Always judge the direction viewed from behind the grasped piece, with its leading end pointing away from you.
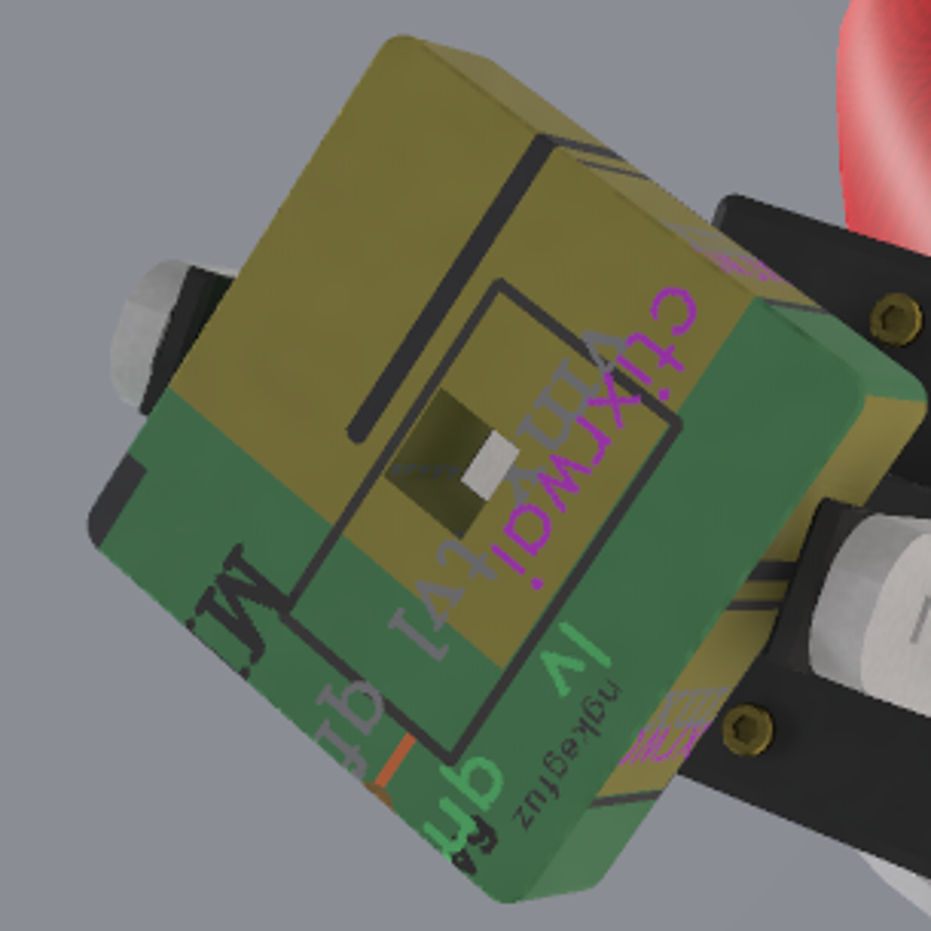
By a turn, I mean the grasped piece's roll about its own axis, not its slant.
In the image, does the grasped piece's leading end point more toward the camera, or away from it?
toward

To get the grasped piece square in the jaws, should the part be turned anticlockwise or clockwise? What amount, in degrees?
clockwise, 17°
